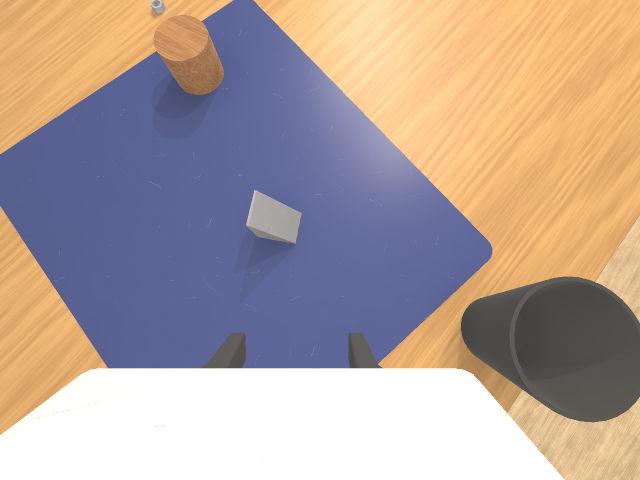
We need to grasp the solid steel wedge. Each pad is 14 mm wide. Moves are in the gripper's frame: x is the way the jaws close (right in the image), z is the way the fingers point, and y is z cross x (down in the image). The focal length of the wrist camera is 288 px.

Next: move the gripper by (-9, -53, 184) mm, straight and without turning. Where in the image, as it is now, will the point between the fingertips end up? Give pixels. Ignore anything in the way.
(300, 210)

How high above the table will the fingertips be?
-9 mm

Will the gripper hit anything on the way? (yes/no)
yes

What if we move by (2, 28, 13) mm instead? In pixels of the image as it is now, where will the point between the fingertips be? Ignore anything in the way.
(303, 384)

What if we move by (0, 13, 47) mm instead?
(303, 326)

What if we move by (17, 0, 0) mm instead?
(334, 346)

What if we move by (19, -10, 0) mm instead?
(338, 325)

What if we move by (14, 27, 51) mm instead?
(324, 345)

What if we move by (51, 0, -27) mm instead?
(430, 385)

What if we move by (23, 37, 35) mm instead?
(341, 373)

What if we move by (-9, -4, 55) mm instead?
(289, 296)
